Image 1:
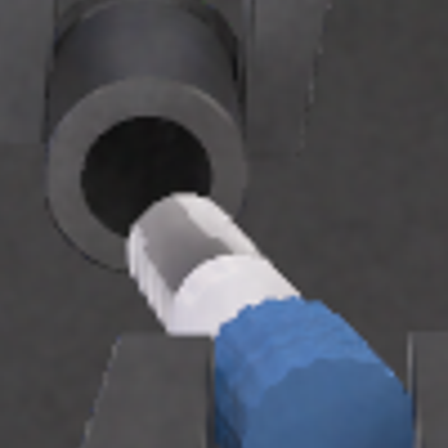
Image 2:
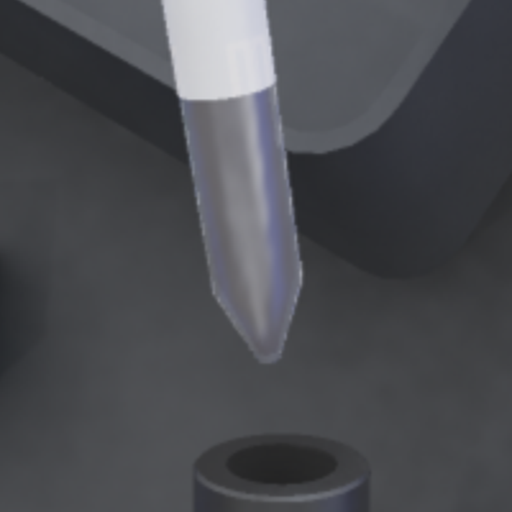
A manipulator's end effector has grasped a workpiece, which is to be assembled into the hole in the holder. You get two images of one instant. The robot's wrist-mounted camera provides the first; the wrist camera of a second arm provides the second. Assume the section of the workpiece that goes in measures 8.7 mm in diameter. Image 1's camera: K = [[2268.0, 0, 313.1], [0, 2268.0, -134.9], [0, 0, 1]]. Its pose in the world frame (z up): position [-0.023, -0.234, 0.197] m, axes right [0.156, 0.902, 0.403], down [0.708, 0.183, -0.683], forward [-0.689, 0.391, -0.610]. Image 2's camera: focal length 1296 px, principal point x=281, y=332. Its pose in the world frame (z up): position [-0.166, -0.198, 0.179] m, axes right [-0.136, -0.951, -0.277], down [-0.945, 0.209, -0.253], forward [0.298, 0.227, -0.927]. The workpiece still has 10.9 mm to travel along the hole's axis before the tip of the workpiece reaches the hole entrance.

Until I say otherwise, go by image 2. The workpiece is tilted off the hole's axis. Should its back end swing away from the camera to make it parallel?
Yes

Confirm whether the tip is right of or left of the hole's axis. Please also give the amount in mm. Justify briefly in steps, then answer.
Tip at x=268, y=358, hole at x=281, y=463
Gap along the axis ≈ 10.9 mm
Pushed straight in, it lands at x=269, y=462
Its miss has a component of 12.6 px left
Scale that way ≈ 9.94 px/mm
Offset = 12.6 / 9.94 = 1.3 mm
Answer: Left, 1.3 mm

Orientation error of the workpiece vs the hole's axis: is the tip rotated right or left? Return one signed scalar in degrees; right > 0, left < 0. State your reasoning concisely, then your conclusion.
Tip at x=268, y=358
30 mm back along its center line: x=222, y=55
If it were straight, that would be at x=268, y=46
The difference has a component of 45.2 px left
At about 11.03 px/mm, that's 45.2 / 11.03 = 4.1 mm
Its back end leans asin(4.1 / 30) = 8° that way, so its tip points right
Answer: 8
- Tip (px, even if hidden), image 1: x=164, y=226
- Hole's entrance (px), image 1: x=146, y=178
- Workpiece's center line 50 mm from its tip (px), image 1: x=311, y=420
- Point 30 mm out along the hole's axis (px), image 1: x=154, y=316
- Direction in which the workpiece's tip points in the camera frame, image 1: [-0.24, -0.08, 0.97]
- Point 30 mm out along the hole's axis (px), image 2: x=281, y=165
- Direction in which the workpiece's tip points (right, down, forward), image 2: [0.14, 0.91, 0.40]
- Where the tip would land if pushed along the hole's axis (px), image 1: x=161, y=181

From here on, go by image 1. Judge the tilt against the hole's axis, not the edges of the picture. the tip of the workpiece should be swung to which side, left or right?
right

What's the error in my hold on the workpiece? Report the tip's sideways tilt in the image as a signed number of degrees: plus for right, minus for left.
-9°

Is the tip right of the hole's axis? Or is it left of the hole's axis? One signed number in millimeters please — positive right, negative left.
1.2

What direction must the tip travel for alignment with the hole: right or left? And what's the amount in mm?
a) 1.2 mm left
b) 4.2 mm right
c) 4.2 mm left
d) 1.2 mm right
a

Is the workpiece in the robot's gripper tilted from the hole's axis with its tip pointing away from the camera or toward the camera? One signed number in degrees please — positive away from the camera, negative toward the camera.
7

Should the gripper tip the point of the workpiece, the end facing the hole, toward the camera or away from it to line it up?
Toward the camera
